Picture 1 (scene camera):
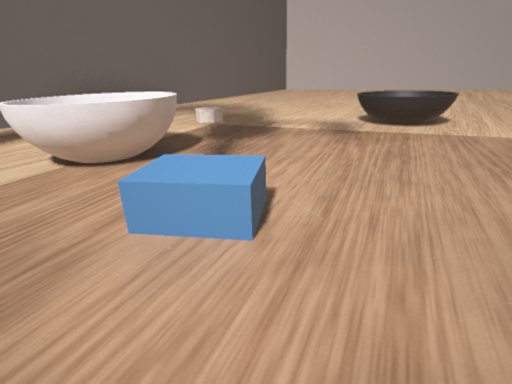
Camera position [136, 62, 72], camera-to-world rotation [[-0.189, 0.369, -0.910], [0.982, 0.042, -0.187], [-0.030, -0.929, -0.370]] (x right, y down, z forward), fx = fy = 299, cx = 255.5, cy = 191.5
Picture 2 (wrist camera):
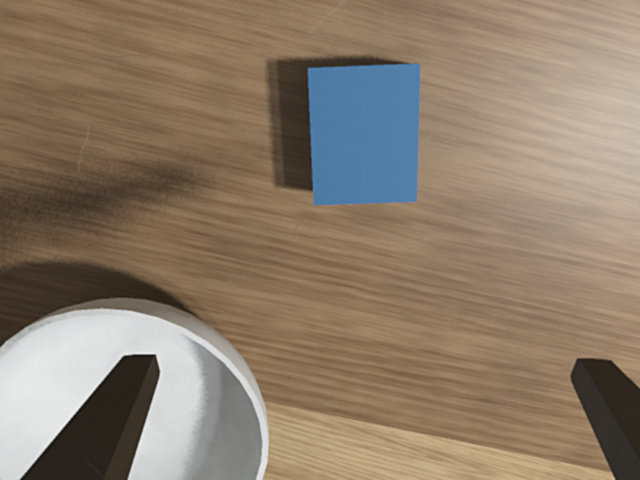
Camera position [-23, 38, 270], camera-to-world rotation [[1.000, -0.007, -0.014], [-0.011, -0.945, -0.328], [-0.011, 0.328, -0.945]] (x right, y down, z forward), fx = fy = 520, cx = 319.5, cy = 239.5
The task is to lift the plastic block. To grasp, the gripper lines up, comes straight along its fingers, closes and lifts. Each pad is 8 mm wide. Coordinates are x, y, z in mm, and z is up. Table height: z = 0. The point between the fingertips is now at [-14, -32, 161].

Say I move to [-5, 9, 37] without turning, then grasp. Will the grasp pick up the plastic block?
No

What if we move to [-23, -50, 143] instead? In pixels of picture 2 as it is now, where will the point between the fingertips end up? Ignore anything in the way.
[328, 384]

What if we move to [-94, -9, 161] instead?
[16, 277]

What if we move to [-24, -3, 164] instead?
[323, 256]
